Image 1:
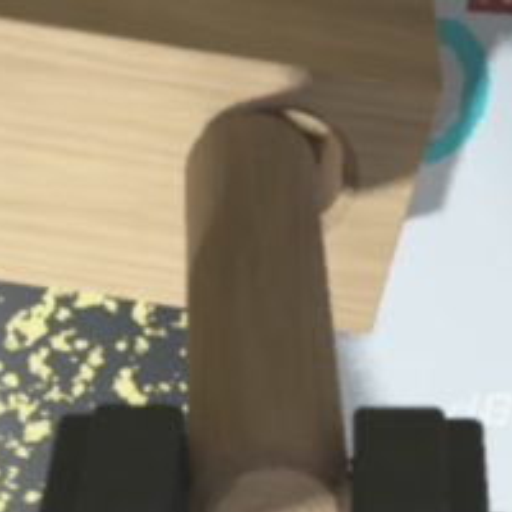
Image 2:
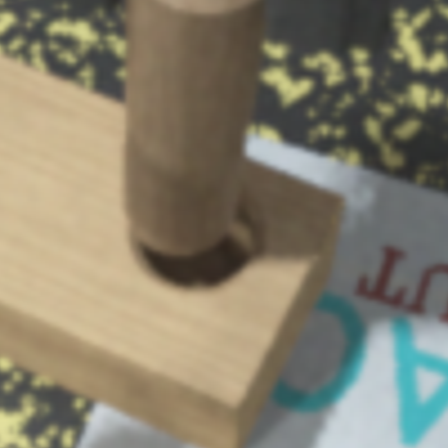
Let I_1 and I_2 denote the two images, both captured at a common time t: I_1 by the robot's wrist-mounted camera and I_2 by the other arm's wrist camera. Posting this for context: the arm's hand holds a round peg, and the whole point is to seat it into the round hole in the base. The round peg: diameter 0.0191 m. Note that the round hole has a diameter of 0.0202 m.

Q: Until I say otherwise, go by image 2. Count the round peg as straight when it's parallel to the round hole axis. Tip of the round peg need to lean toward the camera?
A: Yes

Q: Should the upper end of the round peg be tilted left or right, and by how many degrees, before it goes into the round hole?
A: Left, 4 degrees

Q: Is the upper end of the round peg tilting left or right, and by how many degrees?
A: Right, 4 degrees

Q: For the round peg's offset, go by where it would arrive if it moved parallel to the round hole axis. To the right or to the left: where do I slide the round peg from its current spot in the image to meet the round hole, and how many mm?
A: To the right, 3.1 mm

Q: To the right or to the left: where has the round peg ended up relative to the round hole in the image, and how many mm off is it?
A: To the left, 3.1 mm

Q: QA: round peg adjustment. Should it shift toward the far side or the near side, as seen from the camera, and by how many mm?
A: Near side, 3.8 mm

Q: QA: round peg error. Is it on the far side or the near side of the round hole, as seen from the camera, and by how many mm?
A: Far side, 3.8 mm
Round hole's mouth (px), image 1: x=277, y=179
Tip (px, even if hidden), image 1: x=249, y=165
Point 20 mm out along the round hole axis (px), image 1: x=274, y=263
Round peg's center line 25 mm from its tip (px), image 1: x=256, y=273
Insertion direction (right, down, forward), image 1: [0.04, -0.78, 0.62]
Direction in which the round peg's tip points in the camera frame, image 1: [-0.03, -0.79, 0.62]
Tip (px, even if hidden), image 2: x=178, y=210
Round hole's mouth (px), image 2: x=197, y=231
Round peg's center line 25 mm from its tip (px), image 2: x=186, y=132
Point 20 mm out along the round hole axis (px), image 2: x=197, y=169
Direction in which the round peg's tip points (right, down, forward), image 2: [-0.05, 0.36, 0.93]
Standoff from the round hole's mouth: 0.7 mm
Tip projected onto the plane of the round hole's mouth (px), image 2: x=178, y=212
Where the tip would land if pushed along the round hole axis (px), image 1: x=249, y=162
